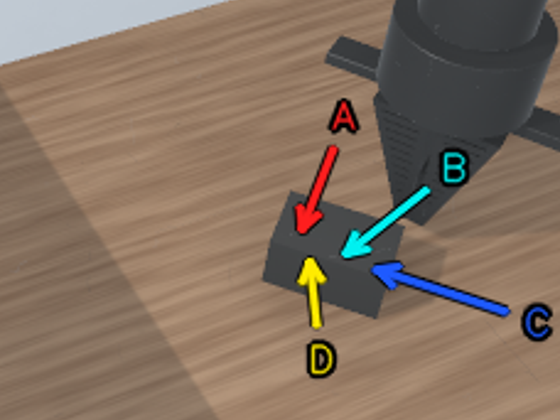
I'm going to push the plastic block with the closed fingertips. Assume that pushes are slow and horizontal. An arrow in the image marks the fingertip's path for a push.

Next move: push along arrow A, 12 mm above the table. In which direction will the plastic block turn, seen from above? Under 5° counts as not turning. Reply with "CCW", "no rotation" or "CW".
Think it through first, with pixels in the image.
The push goes from (333, 149) to (302, 229).
In the image, it goes mostly down.
The center of mass is at (332, 253).
The push's line passes left of the center of mass.
Pushing down, left of the center of mass, turns it counterclockwise.
Answer: CCW
